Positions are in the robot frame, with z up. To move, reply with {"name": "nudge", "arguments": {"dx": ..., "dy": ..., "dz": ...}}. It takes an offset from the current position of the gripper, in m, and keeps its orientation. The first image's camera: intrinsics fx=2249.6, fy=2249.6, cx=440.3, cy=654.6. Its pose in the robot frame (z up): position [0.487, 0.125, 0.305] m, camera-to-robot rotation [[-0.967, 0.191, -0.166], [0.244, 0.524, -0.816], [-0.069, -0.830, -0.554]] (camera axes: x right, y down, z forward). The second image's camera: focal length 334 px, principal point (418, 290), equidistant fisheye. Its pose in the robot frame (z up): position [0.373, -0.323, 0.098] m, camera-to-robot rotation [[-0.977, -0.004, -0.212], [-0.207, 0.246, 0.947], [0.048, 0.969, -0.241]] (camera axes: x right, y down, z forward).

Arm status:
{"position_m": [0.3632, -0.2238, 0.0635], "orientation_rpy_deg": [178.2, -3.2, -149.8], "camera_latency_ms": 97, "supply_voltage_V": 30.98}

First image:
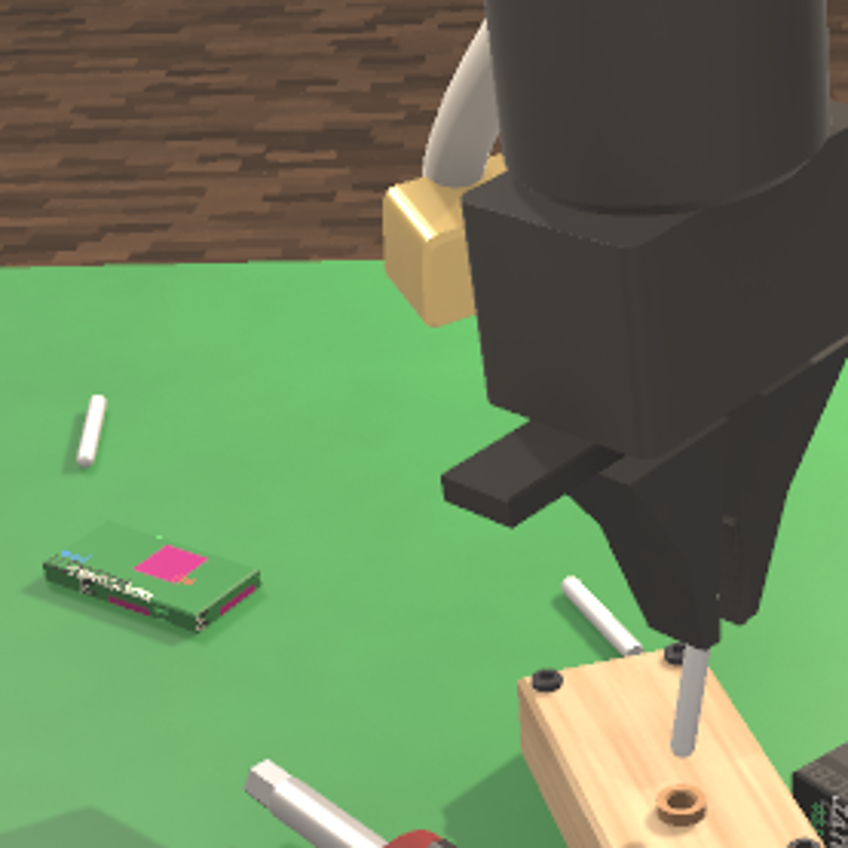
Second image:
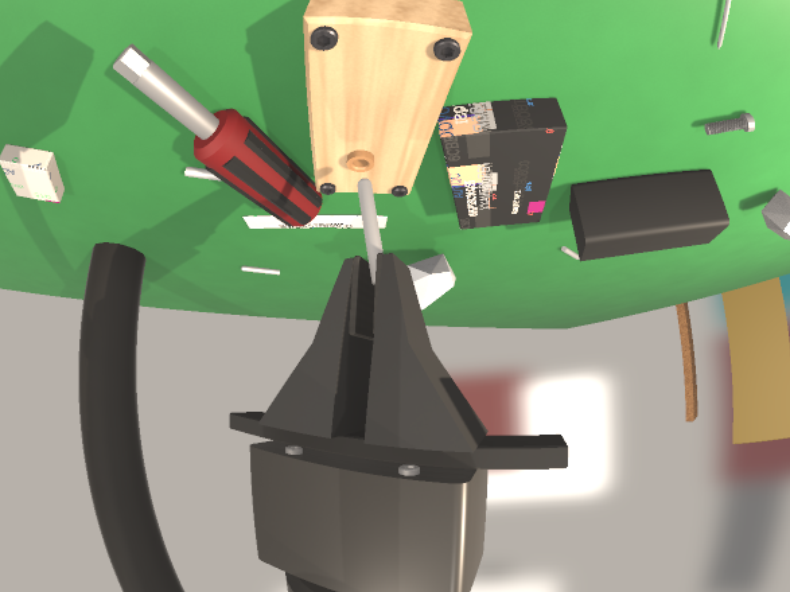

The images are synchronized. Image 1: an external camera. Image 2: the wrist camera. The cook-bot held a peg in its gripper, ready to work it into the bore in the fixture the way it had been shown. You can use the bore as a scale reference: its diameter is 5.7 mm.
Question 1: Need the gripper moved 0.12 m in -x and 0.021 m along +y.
{"name": "nudge", "arguments": {"dx": -0.1200, "dy": 0.0210, "dz": 0.0000}}
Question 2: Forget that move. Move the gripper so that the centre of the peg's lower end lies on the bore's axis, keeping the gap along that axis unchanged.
{"name": "nudge", "arguments": {"dx": 0.0012, "dy": 0.0031, "dz": 0.0000}}
